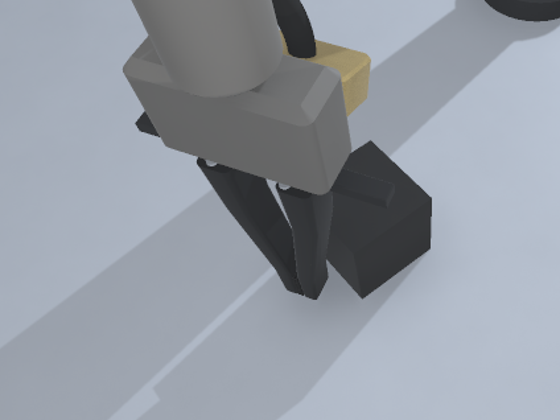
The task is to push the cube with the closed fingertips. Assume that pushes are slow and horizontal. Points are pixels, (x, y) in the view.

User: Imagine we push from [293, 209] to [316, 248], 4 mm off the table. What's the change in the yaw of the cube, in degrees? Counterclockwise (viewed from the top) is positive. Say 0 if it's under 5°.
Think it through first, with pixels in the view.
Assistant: In the view, it goes mostly down.
The center of mass is at [366, 221]. Projected to the push's height, it's at [369, 241].
The push's line passes left of the center of mass.
Pushing down, left of the center of mass, turns it counterclockwise.
Answer: 34
